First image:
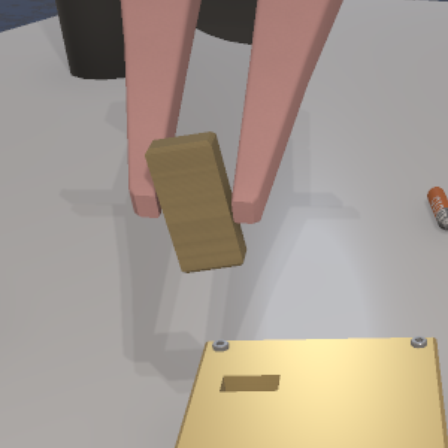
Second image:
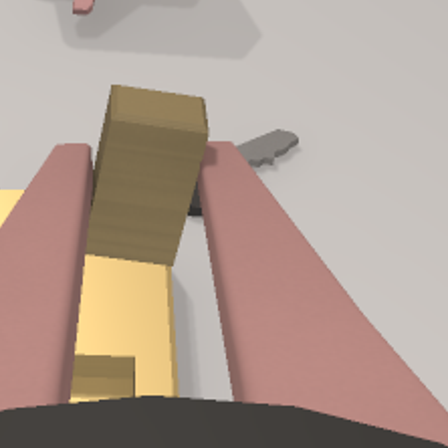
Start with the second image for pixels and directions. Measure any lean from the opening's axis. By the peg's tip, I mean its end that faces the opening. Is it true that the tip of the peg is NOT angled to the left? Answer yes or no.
no
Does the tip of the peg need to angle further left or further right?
Further right
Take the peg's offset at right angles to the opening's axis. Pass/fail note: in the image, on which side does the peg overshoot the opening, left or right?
Right
